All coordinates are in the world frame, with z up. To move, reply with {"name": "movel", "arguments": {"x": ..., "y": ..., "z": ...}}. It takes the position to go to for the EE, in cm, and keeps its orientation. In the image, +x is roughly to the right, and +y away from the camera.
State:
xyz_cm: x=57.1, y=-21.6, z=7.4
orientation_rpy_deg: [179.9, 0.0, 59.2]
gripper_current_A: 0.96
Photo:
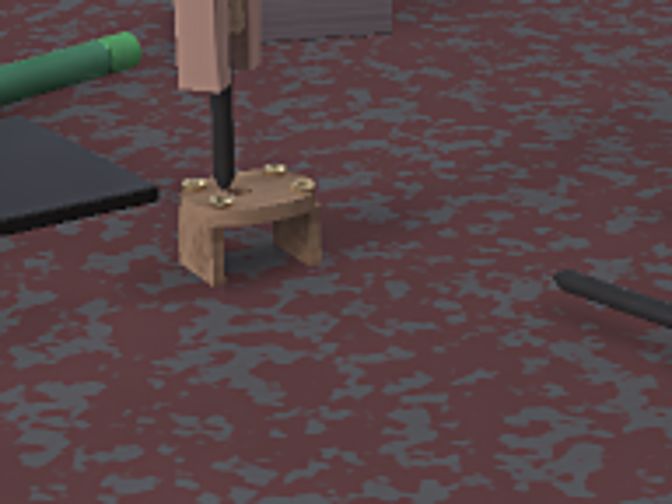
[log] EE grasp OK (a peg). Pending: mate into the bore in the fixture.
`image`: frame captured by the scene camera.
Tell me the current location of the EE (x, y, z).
x=57.1, y=-21.6, z=7.4
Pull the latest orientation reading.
[179.9, 0.0, 59.2]
